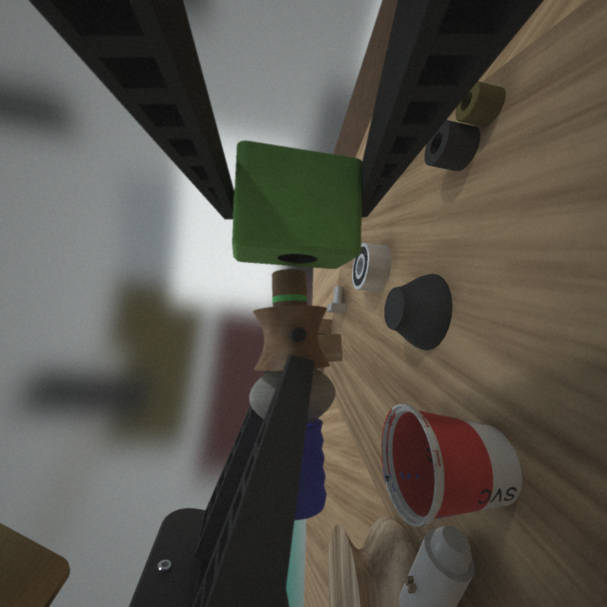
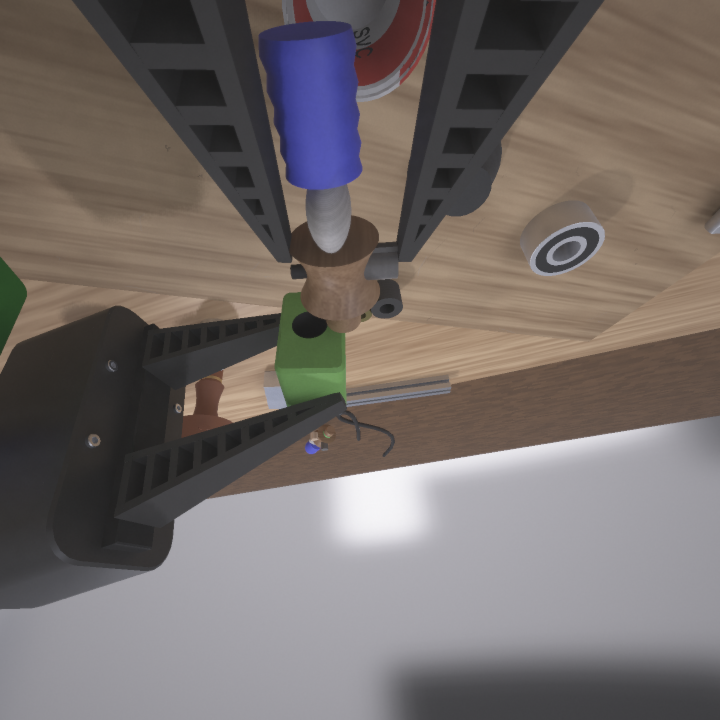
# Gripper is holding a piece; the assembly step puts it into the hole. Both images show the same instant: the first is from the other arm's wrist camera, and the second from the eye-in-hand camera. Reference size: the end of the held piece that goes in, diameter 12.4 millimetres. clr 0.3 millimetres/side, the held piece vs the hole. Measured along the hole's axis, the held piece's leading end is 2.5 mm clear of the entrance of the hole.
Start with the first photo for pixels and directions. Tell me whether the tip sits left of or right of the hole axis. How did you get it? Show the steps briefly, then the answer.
Tip at (288, 273), hole at (297, 258)
Gap along the axis ≈ 2.5 mm
Pushed straight in, it lands at (289, 266)
Its miss has a component of 8.4 px left
Scale that way ≈ 2.93 px/mm
Offset = 8.4 / 2.93 = 2.9 mm
Final answer: Left
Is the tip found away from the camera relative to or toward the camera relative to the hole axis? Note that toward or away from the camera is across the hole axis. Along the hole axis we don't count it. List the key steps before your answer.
The first photo: tip at (288, 273), hole at (297, 258)
The second photo: tip at (344, 321), hole at (309, 324)
Let g be the gap along the axis, d the offset away from the first photo's camera, and s the offset to the right in the first photo
s ≈ -2.9 mm
In the first photo it looks 5.3 mm out along the axis: 0.97 g + 0.23 d = 5.3
In the second photo it looks 12.3 mm across the axis (right is positive): 1.0 d - 0.01 s = 12.3
Solving: g = 2.6 mm, d = 12.3 mm
Final answer: Away
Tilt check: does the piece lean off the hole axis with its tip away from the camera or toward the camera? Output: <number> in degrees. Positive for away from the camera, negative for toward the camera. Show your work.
If it were straight, the piece would be seen about 80° from end-on
It's seen about 76° from end-on
Its tail end leans 80 - 76 = 4° toward the camera, so its tip points away from the camera
Final answer: 4
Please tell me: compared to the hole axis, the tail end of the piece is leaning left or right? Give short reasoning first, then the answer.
Tip at (288, 273)
50 mm back along its center line: (294, 417)
If it were straight, that would be at (283, 415)
The difference has a component of 10.7 px right
At about 2.92 px/mm, that's 10.7 / 2.92 = 3.7 mm
Its tail end leans asin(3.7 / 50) = 4° that way, so its tip points left
Final answer: Right
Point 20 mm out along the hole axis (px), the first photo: (295, 321)
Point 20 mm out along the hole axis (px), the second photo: (303, 283)
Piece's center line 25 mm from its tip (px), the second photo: (336, 262)
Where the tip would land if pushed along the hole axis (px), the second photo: (344, 325)
